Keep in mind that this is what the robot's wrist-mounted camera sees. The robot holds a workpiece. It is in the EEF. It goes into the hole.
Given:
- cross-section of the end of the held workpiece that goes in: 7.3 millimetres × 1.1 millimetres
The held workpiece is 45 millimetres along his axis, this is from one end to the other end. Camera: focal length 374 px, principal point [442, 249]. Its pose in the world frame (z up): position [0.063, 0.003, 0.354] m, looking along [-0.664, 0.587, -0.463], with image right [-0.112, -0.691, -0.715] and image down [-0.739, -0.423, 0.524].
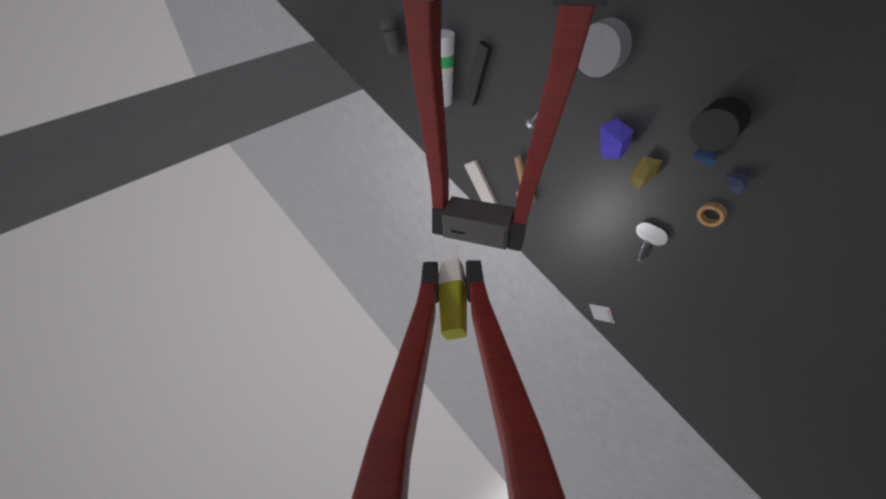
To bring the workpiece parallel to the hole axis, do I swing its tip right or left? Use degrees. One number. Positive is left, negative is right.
-20
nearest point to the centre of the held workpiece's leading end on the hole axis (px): [451, 246]
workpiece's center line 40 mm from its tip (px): [453, 322]
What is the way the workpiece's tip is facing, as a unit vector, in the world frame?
[0.17, 0.70, -0.69]
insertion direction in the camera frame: [0.33, -0.68, 0.65]
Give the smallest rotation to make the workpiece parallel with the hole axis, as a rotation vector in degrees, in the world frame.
[-19, 8, 3]
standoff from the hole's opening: 10.3 mm
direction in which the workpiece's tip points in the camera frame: [-0.01, -0.79, 0.62]
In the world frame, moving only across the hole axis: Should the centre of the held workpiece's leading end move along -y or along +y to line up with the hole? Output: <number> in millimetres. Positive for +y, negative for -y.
0.0
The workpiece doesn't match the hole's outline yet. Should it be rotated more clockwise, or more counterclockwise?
It should be rotated more clockwise.
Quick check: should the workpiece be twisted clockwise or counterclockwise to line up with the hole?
clockwise
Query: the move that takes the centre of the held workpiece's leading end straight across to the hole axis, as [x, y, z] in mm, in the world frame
[-0.3, 0.0, 0.0]
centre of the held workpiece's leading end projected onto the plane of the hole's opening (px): [457, 232]
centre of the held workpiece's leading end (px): [451, 246]
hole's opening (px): [458, 232]
